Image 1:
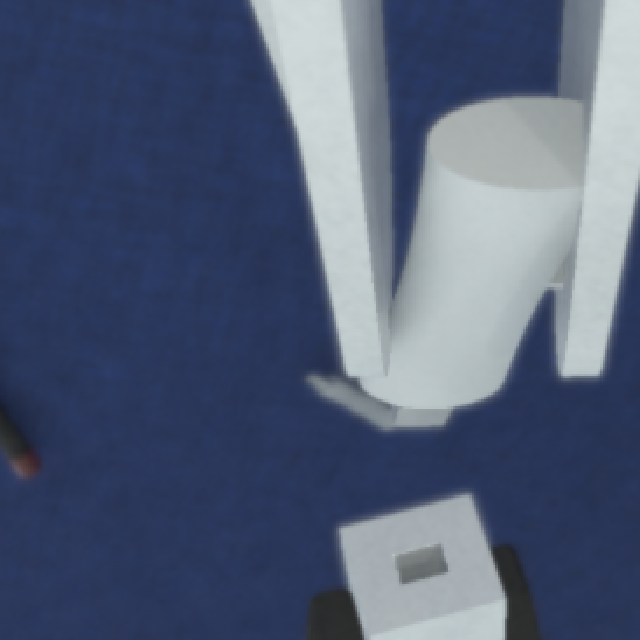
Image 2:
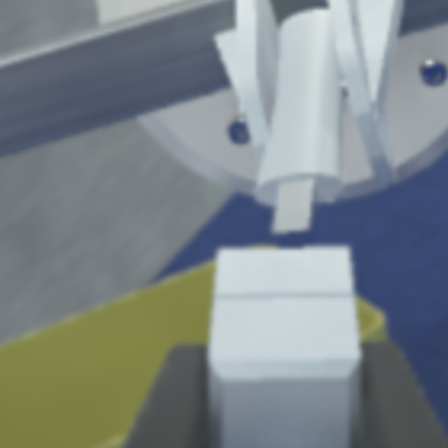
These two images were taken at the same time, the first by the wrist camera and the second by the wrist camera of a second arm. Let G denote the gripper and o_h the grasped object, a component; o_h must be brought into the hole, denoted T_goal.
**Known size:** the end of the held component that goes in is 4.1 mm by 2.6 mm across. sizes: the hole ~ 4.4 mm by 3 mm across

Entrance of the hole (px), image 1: (421,563)
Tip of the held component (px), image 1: (416,411)
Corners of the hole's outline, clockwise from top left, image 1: (393,555), (440,542), (449,570), (402,583)
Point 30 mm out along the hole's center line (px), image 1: (407,387)
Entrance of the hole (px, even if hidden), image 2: (284,302)
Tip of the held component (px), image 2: (293,239)
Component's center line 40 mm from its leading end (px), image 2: (315,48)
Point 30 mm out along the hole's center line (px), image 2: (282,191)
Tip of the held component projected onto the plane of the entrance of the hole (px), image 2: (295,327)
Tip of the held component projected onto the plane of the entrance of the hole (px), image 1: (424,535)

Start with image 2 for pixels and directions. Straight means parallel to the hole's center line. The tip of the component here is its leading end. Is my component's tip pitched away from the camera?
Yes.

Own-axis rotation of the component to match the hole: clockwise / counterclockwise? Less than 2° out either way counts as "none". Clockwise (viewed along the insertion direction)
Counterclockwise

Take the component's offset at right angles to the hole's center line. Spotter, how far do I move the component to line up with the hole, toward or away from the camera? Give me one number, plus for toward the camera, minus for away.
+2.6 mm

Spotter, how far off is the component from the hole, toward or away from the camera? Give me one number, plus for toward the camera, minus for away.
-2.6 mm

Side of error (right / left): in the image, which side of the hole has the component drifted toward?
Right

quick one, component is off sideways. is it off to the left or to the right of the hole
to the right

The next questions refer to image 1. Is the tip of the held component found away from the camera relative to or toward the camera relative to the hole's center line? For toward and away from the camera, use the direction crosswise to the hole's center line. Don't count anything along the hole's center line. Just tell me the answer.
Away

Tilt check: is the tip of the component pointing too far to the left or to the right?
left

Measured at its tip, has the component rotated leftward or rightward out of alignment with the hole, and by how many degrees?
Leftward, 8°
